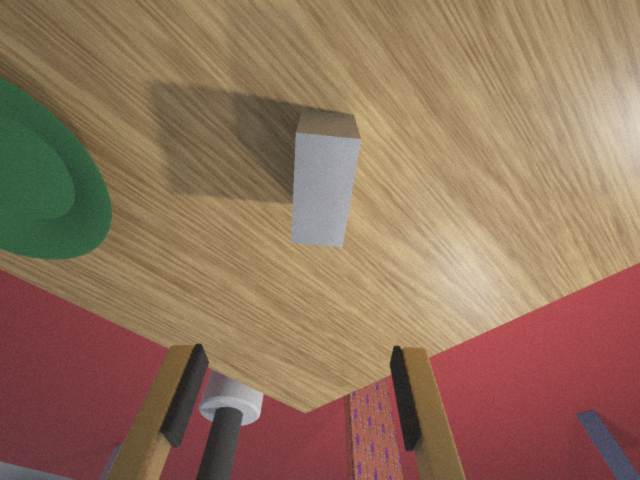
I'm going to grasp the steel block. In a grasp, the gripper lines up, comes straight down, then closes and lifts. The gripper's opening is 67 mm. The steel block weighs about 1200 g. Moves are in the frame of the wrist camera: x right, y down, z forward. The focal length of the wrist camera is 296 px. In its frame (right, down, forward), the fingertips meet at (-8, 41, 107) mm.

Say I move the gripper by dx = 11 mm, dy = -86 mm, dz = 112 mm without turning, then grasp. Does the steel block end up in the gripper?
Yes.

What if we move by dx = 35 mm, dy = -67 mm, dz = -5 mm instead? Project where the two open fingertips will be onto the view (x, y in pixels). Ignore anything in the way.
(301, 164) and (495, 163)

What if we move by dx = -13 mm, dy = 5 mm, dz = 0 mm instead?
(171, 366) and (355, 369)

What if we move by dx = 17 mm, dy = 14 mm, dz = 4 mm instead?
(254, 385) and (433, 387)
